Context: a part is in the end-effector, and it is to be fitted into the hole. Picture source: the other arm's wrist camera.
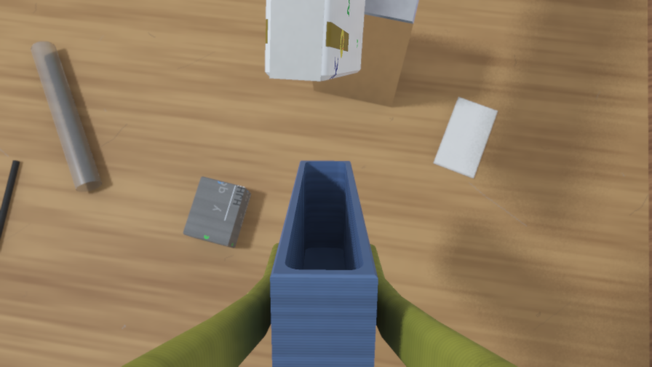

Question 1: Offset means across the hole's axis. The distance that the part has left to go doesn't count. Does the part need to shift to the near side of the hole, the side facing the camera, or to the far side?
near

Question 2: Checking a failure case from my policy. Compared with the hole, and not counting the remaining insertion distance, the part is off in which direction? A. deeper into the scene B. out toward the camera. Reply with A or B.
A

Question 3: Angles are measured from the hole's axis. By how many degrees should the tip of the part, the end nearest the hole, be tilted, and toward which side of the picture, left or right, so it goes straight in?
2° to the right
